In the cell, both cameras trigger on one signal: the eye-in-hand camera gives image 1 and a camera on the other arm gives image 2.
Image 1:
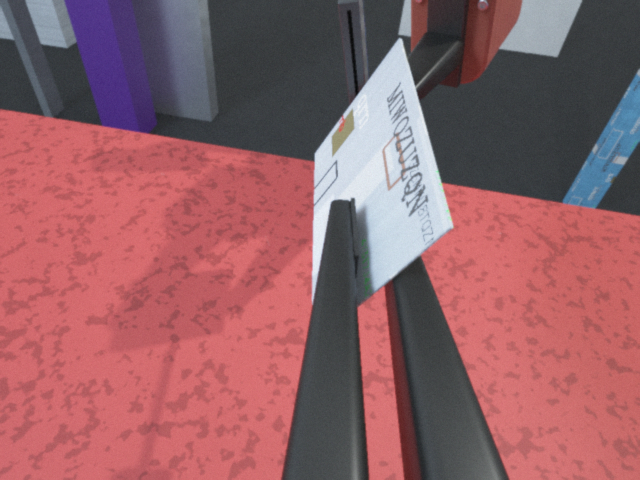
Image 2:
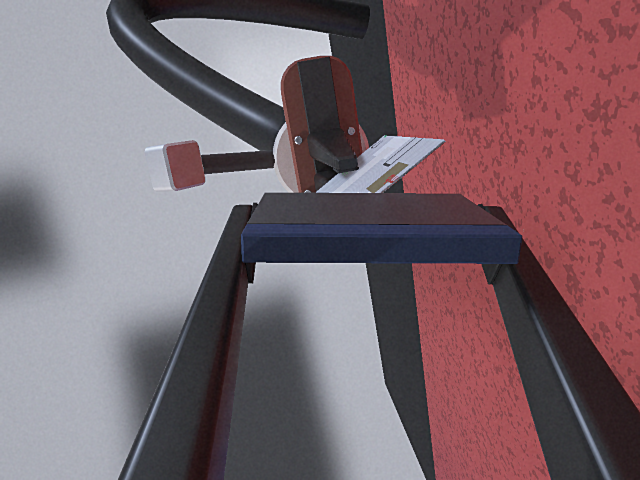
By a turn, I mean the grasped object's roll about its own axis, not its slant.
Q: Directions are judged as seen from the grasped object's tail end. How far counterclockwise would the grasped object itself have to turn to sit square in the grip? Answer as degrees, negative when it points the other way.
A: 30
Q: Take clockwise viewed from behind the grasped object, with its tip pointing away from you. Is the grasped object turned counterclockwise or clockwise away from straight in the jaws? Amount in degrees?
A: clockwise, 30°
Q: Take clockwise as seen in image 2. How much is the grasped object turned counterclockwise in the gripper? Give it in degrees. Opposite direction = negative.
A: 30
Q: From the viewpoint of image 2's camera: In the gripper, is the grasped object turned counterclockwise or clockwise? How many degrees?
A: counterclockwise, 30°
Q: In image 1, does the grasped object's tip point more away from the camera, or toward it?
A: away
